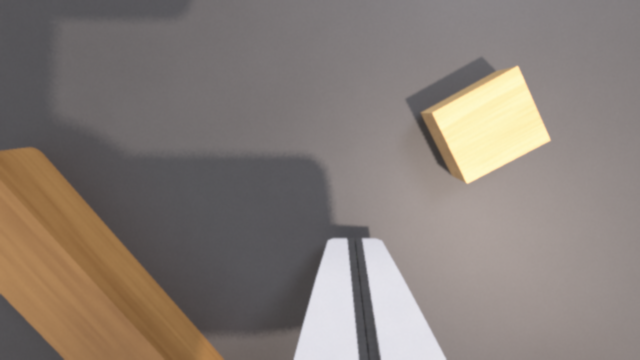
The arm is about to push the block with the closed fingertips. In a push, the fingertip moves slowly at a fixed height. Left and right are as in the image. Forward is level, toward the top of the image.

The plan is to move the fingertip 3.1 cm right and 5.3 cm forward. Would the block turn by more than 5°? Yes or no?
Yes

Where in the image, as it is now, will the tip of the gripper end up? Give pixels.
(461, 78)

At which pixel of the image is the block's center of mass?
(482, 125)

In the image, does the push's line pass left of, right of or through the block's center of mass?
Left of it

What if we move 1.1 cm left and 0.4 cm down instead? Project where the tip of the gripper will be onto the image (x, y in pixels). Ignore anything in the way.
(321, 239)

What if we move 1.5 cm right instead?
(398, 244)
